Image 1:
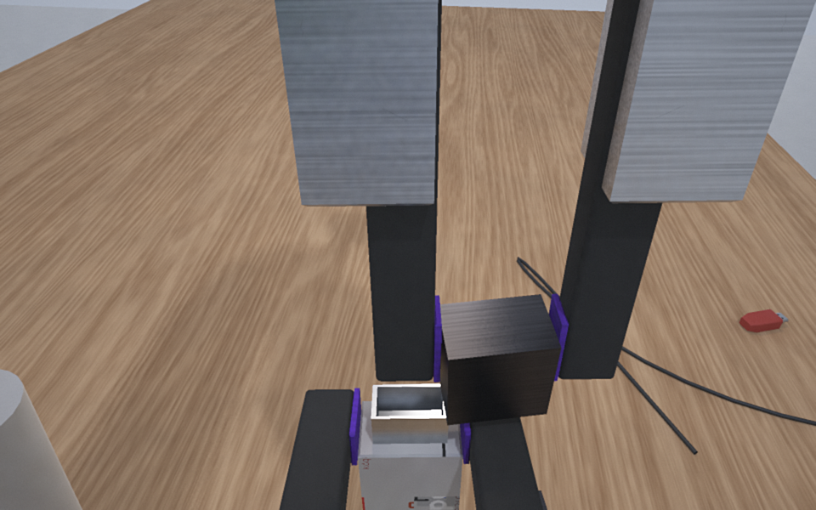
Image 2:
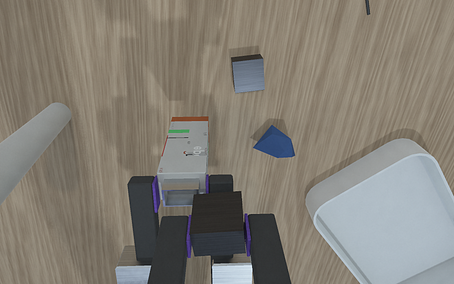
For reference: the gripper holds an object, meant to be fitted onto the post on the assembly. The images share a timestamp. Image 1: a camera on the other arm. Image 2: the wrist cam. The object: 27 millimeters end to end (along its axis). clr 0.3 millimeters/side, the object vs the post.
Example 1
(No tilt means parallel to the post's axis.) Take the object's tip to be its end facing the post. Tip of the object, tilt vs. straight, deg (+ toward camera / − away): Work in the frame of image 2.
7°

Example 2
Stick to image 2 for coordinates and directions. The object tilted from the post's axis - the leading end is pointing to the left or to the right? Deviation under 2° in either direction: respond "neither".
neither

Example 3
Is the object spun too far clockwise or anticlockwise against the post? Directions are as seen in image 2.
anticlockwise

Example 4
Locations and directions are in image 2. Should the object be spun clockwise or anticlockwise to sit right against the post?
clockwise

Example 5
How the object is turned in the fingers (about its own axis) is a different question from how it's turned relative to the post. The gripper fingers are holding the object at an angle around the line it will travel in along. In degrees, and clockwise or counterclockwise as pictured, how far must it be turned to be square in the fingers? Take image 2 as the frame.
6 degrees, clockwise

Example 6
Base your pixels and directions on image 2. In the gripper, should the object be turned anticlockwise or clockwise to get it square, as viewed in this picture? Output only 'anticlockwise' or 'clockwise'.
clockwise

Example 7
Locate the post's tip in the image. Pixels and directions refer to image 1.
x=409, y=400

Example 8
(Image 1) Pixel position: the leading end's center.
x=490, y=392

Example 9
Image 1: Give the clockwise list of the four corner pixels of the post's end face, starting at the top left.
x=372, y=384, x=446, y=384, x=448, y=417, x=371, y=418

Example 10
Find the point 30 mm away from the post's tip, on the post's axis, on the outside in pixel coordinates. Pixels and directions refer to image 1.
x=408, y=316

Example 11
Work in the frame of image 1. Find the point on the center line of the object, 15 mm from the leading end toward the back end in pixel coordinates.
x=493, y=357

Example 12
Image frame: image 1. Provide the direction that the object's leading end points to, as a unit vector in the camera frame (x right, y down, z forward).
[0.04, 0.74, 0.67]

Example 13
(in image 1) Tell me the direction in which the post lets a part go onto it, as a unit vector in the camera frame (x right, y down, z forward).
[0.01, 0.81, 0.58]

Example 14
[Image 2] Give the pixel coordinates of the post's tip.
x=180, y=198

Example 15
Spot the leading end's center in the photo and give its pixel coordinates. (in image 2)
x=219, y=203

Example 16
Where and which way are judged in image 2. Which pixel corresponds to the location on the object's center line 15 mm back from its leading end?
x=218, y=224

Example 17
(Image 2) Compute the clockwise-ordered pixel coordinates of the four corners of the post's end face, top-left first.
x=161, y=190, x=198, y=189, x=199, y=205, x=163, y=206

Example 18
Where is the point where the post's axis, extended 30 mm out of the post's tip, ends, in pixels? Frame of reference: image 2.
x=174, y=237

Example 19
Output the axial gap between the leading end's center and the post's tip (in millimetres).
4.1

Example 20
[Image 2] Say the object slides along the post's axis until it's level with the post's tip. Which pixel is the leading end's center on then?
x=219, y=198

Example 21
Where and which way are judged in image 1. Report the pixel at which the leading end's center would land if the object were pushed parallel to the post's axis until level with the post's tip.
x=489, y=402
